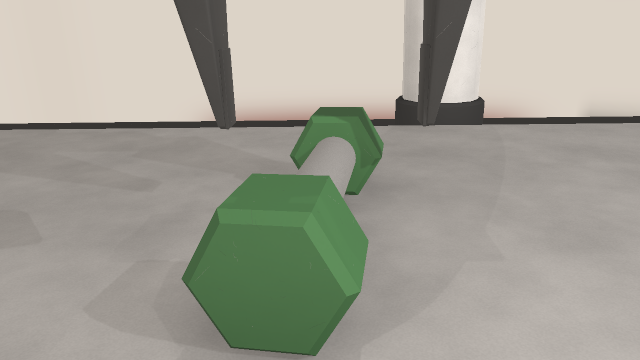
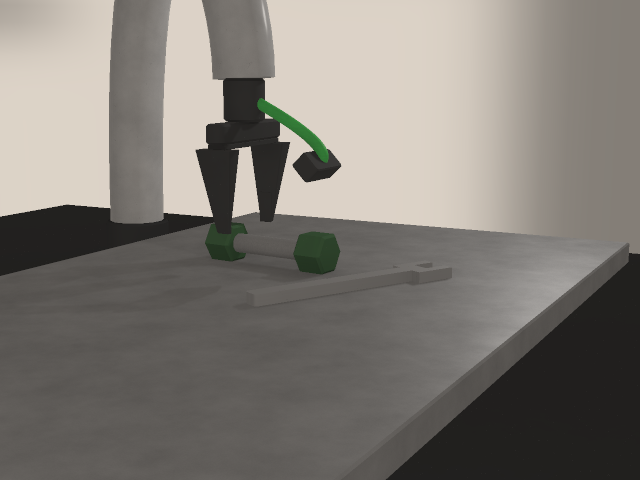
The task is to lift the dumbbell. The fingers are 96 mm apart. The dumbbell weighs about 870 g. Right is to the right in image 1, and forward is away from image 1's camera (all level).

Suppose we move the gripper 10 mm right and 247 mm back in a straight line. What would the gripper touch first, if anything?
Nothing
